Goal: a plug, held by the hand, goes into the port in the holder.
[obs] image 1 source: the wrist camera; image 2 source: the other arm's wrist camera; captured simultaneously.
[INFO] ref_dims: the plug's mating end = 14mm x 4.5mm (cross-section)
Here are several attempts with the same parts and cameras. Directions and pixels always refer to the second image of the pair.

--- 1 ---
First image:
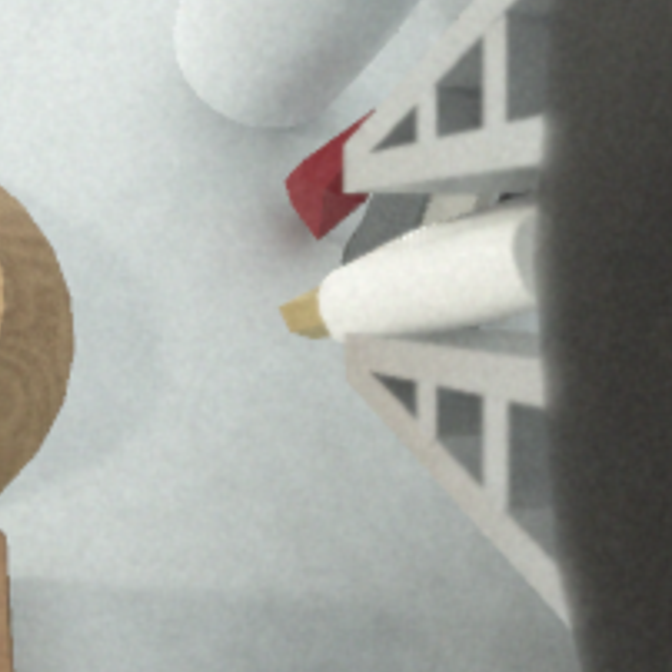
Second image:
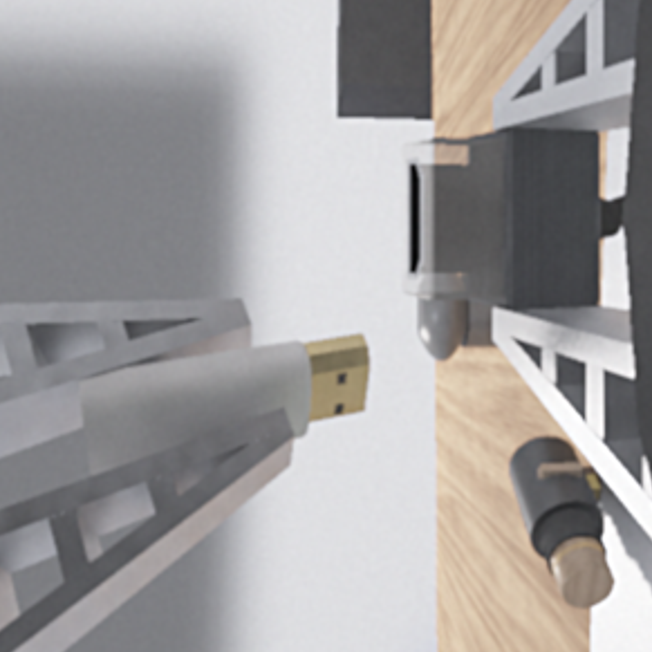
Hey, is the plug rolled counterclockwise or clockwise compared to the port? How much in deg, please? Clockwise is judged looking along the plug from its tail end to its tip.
clockwise, 35°
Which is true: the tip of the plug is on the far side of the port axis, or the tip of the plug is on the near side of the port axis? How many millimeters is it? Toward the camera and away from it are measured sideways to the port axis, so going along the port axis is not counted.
far side, 18.7 mm
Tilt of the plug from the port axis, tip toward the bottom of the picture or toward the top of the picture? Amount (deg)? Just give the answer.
up, 6°
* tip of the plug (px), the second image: (364,377)

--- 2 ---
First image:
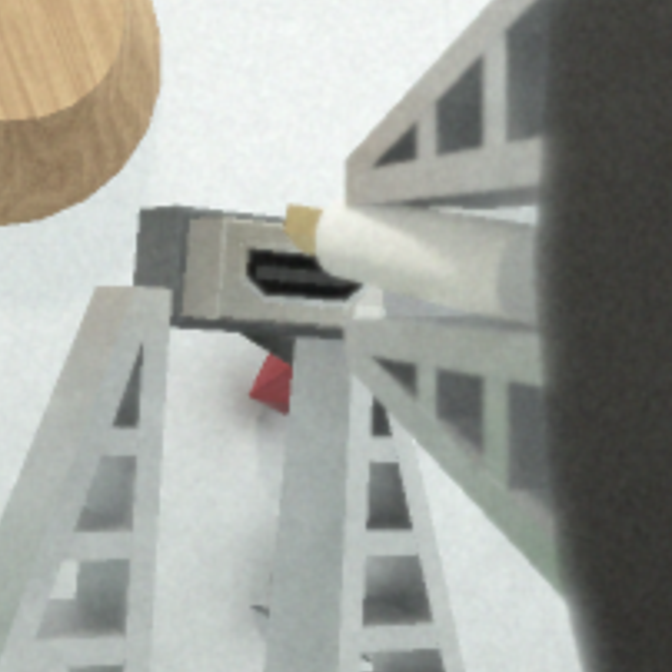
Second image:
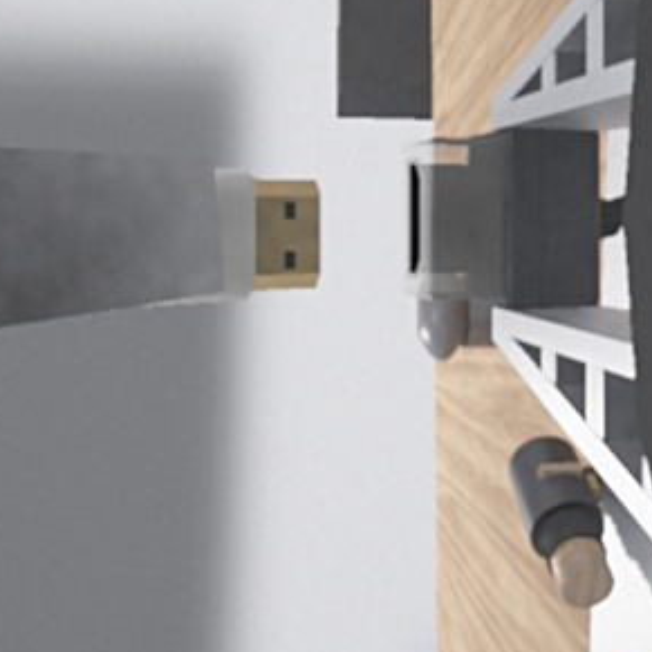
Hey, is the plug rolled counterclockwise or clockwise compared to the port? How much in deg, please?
clockwise, 1°
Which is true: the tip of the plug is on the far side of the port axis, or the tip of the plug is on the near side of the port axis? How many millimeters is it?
far side, 4.2 mm
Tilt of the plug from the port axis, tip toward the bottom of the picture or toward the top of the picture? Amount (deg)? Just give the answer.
0°
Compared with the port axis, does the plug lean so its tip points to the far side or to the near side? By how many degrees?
far side, 6°
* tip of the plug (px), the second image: (316,233)

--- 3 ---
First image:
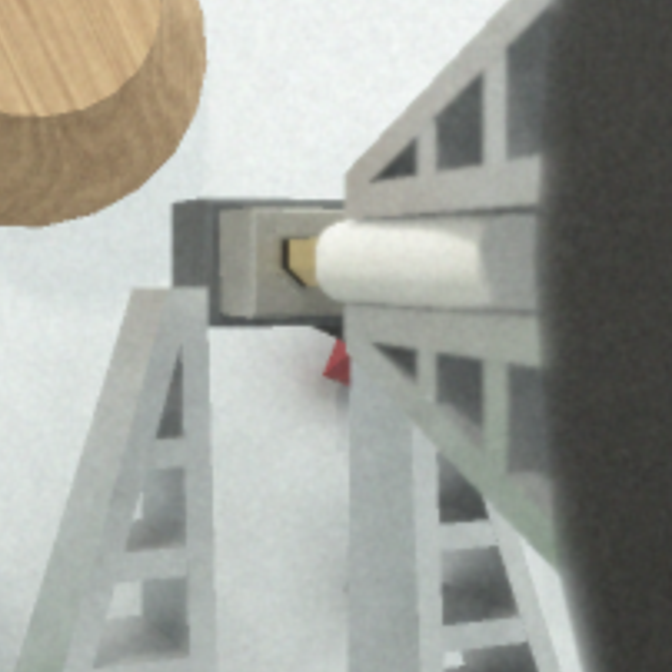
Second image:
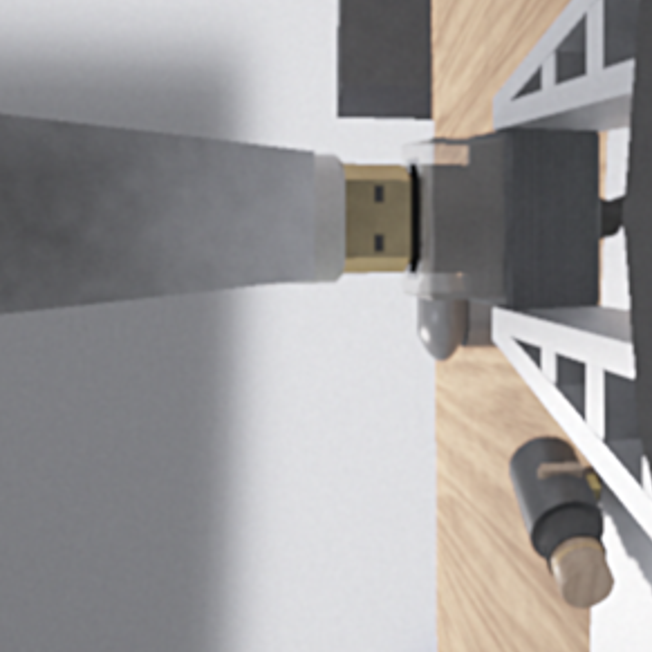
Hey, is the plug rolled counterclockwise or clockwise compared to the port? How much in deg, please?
0°
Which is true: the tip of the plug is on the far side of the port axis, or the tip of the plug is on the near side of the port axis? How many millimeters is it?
0.0 mm
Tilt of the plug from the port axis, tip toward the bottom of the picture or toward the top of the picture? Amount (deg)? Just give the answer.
0°
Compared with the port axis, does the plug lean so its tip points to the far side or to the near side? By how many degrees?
0°
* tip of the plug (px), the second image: (405,218)

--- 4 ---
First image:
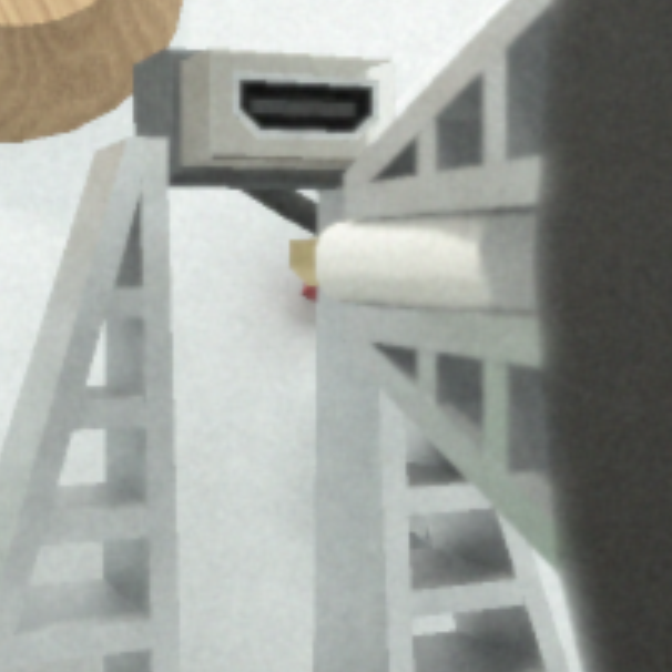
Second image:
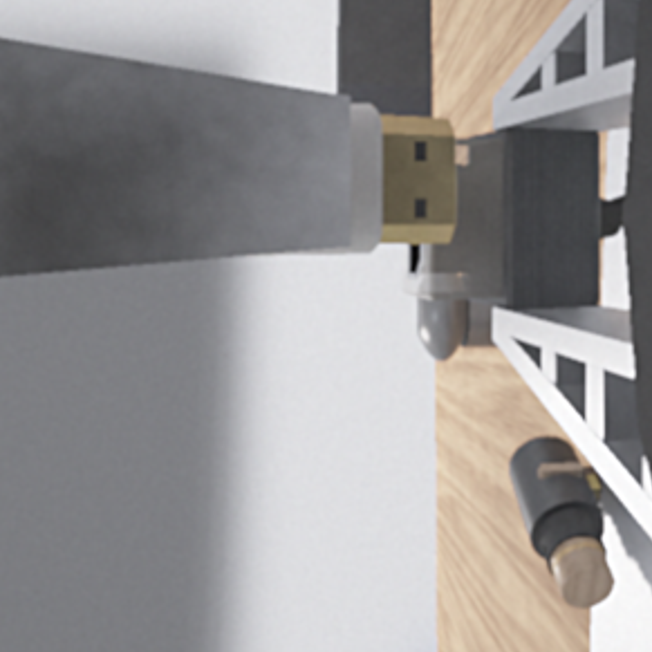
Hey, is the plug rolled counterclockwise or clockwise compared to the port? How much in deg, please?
0°
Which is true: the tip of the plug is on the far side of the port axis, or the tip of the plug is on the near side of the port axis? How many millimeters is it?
near side, 15.5 mm
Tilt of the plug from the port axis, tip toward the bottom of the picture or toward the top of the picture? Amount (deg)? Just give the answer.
0°
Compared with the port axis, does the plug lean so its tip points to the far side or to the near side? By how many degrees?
0°
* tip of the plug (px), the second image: (449,181)
